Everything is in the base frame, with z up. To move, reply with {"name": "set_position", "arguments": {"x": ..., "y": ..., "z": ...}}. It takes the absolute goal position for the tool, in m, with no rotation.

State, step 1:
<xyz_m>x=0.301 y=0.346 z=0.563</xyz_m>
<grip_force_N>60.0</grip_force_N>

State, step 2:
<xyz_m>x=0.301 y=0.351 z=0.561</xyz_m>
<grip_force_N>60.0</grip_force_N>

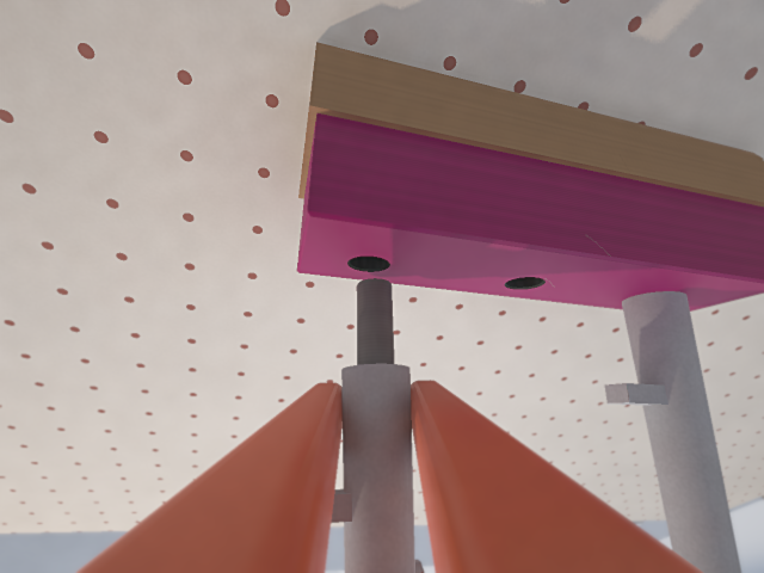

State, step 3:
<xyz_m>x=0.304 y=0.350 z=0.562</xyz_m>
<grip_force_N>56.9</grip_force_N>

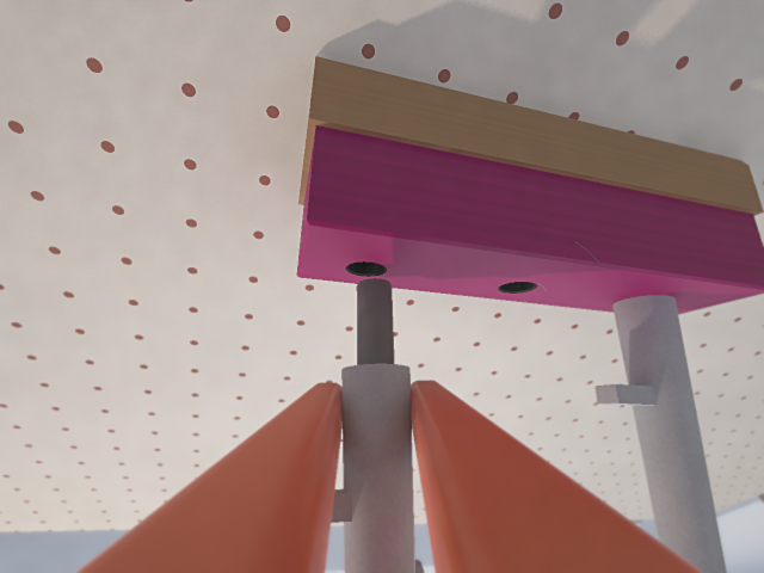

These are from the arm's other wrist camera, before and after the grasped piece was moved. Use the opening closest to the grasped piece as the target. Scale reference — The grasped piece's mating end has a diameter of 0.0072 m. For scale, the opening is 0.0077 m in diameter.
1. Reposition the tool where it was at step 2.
{"name": "set_position", "arguments": {"x": 0.301, "y": 0.351, "z": 0.561}}
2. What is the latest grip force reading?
56.9 N
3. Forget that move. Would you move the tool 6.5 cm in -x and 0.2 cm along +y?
{"name": "set_position", "arguments": {"x": 0.239, "y": 0.352, "z": 0.562}}
